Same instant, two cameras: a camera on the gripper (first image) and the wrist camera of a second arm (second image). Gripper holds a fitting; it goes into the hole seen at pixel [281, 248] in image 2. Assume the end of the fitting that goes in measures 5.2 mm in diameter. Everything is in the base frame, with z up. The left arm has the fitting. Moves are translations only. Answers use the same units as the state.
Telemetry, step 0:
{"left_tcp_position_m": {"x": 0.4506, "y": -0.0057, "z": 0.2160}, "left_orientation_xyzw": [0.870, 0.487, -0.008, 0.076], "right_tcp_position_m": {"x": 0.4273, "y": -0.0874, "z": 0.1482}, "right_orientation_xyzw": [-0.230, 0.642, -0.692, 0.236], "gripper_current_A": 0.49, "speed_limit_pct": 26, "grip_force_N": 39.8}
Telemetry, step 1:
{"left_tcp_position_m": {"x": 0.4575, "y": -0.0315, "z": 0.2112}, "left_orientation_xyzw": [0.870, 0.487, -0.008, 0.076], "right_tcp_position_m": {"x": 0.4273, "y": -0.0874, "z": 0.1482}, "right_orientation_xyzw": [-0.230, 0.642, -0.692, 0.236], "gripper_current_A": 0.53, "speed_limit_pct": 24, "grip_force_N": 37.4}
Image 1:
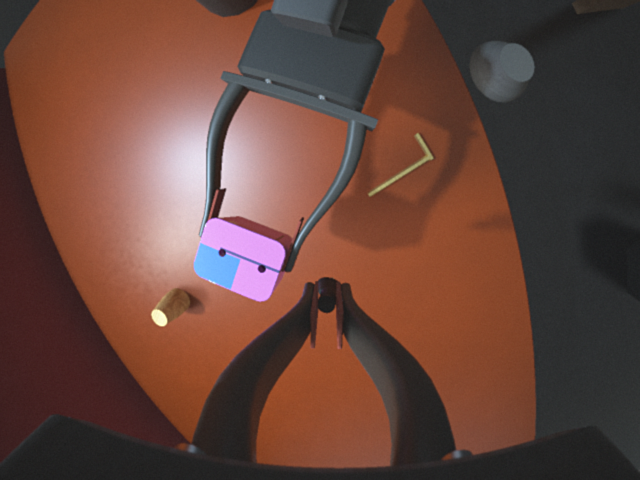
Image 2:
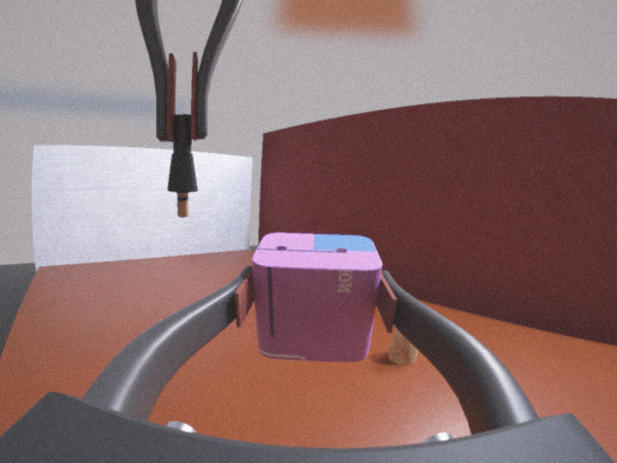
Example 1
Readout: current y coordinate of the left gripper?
-0.0315 m
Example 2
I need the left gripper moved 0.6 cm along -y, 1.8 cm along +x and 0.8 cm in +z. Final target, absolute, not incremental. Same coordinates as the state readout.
{"x": 0.4755, "y": -0.0375, "z": 0.2192}
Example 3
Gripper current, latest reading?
0.53 A
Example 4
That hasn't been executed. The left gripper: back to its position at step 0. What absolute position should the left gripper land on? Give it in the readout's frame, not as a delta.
{"x": 0.4506, "y": -0.0057, "z": 0.2160}
